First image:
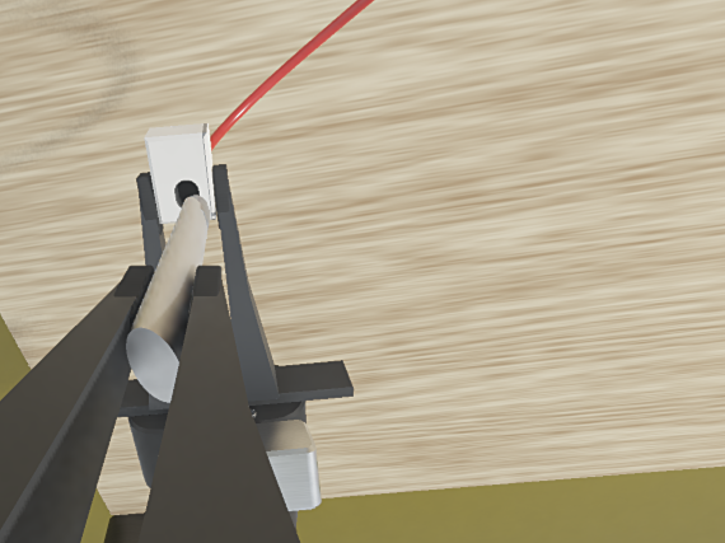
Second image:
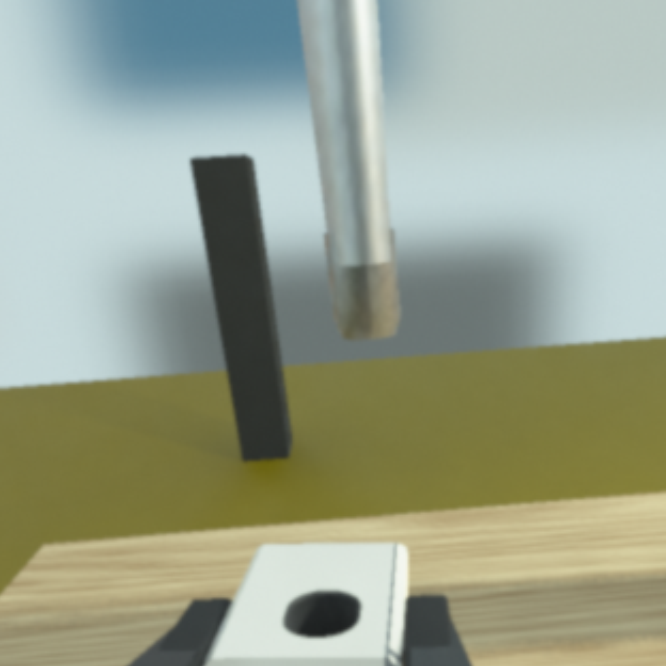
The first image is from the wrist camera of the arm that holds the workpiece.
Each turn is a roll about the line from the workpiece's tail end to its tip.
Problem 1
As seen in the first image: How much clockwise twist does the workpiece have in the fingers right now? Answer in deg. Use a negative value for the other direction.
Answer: -15
